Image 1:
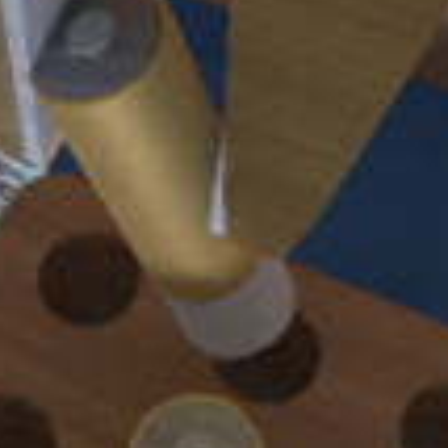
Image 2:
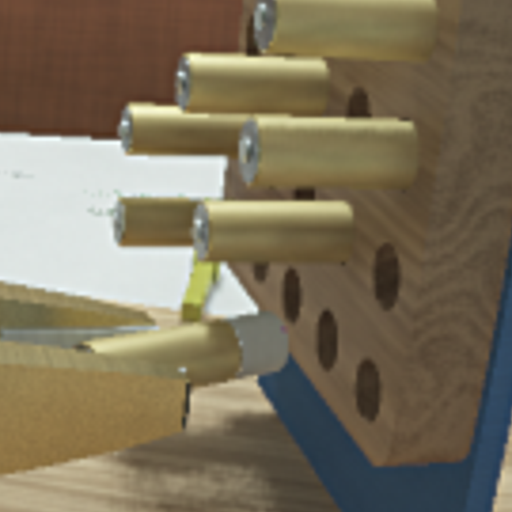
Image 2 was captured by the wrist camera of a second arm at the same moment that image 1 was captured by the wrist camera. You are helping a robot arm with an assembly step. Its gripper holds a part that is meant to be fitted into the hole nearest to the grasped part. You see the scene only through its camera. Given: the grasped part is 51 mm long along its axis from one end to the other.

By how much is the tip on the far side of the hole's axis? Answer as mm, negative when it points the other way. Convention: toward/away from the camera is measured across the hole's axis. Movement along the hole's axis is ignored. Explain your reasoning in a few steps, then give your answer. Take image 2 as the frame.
Image 2: tip at [270, 341], hole at [326, 340]
Image 1: tip at [239, 308], hole at [267, 353]
Let g be the gap along the axis, d the offset away from image 2's camera, and s the offset downward in image 2
s ≈ 0.0 mm
In image 2 it looks 13.0 mm out along the axis: 0.93 g + 0.36 d = 13.0
In image 1 it looks -4.9 mm across the axis (right is positive): 0.96 d - 0.28 s = -4.9
Solving: g = 16.0 mm, d = -5.1 mm
=> -5.1
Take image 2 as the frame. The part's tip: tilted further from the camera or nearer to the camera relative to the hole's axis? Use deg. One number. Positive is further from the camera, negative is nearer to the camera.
20
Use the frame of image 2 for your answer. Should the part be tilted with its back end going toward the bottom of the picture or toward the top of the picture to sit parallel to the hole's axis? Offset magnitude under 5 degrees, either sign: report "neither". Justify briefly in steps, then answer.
Tip at [270, 341]
20 mm back along its center line: [200, 354]
If it were straight, that would be at [186, 342]
The difference has a component of 12.1 px toward the bottom of the picture
At about 4.47 px/mm, that's 12.1 / 4.47 = 2.7 mm
Its back end leans asin(2.7 / 20) = 8° that way, so its tip points toward the top of the picture
=> up
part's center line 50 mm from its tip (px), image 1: [95, 39]
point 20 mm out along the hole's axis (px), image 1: [284, 294]
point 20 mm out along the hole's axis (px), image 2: [246, 341]
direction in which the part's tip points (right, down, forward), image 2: [0.80, -0.08, 0.59]
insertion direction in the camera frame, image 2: [0.96, 0.02, 0.27]
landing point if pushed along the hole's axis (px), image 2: [334, 339]
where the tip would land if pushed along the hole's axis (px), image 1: [229, 354]
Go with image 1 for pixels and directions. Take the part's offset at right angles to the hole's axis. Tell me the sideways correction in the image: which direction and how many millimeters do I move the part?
Right, 5.0 mm
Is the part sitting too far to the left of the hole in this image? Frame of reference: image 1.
Yes
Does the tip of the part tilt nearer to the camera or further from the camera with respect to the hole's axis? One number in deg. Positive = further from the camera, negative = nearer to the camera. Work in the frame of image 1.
-3
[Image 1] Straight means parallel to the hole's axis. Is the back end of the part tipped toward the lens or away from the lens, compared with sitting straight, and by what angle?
Away from the lens, 3°
